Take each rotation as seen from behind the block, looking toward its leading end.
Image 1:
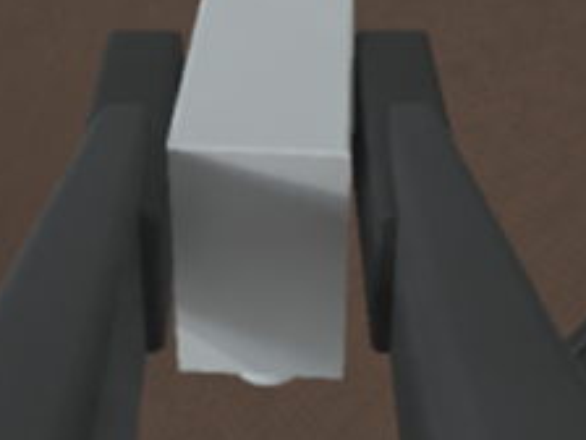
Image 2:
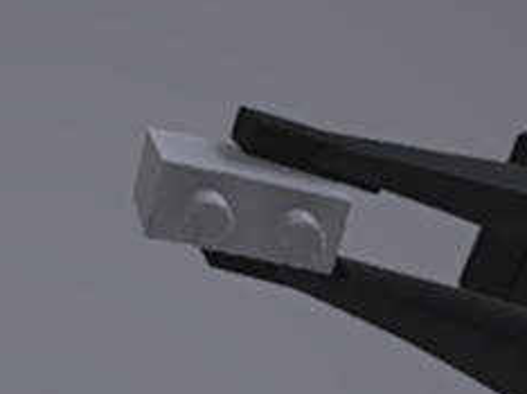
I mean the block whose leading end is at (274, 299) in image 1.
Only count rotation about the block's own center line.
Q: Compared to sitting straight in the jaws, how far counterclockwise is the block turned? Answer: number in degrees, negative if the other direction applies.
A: -4.1

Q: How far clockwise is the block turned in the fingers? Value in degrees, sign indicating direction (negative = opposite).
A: +4.1
